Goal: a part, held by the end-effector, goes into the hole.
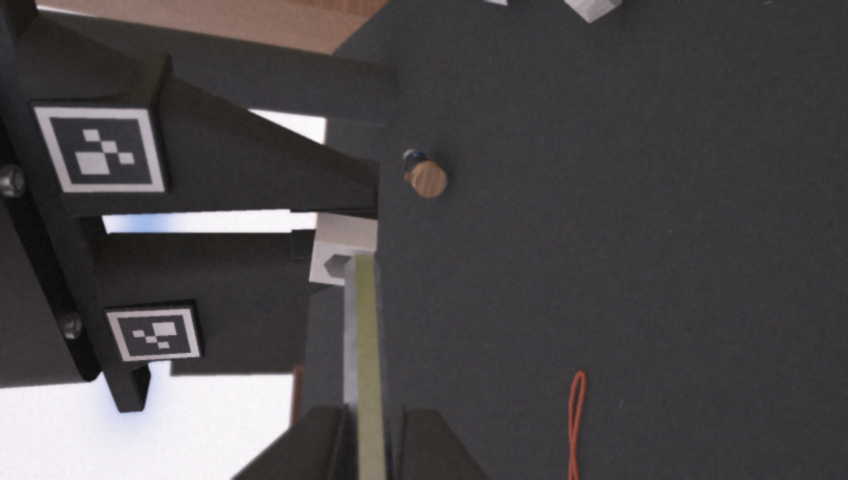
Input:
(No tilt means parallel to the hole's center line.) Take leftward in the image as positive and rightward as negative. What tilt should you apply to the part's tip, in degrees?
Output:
-3.9°
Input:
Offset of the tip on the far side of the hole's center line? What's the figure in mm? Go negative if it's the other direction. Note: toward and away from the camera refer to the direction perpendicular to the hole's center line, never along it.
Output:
-1.3
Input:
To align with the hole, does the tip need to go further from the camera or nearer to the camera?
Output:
further
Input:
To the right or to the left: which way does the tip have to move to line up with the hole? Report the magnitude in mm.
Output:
3.6 mm left
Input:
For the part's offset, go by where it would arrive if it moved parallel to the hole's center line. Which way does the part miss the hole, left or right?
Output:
right
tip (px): x=362, y=264
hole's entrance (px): x=341, y=267
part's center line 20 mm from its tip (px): x=364, y=349
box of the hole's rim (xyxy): [324, 254, 359, 279]
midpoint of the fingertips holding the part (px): x=375, y=427
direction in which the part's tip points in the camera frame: [-0.10, -0.64, 0.76]
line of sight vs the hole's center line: 43.0 deg
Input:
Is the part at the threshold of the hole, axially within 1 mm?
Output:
yes
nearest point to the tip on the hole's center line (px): x=341, y=268
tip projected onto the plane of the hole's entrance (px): x=362, y=263
